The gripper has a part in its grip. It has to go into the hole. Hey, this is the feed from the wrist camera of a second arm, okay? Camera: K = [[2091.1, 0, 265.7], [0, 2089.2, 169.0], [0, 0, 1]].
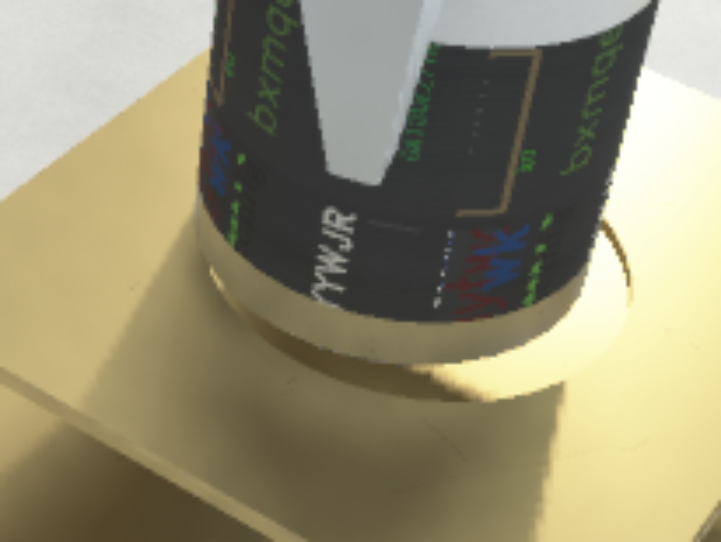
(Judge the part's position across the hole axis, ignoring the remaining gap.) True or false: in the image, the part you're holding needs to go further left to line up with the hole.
False
